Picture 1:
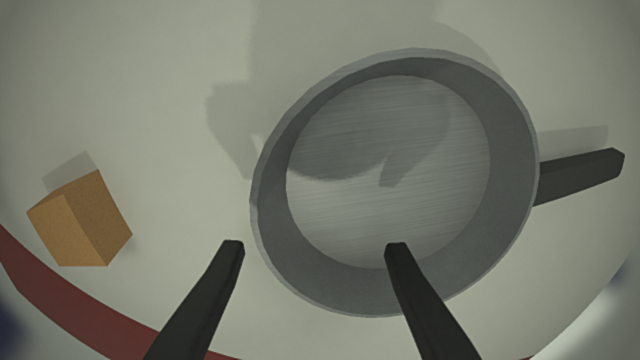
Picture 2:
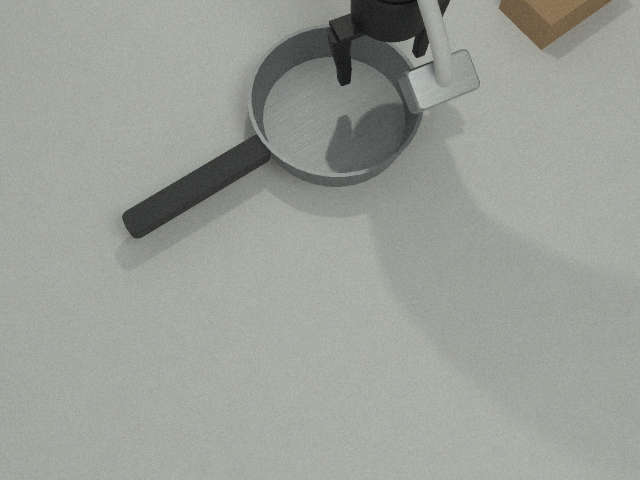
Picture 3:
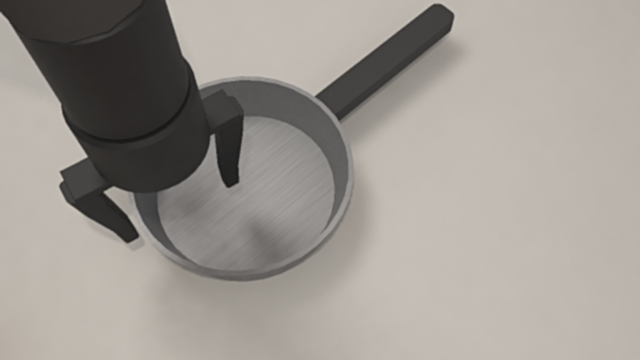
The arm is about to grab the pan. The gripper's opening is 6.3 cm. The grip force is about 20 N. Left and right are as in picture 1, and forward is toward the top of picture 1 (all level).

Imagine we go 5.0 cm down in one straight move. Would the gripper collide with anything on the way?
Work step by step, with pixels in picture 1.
Path of the gripper's tip: [314, 251] to [315, 195]
Height above the table: 4.6 cm to -0.3 cm
After 4.2 cm, a finger hits the pan at [369, 198].
Answer: Yes
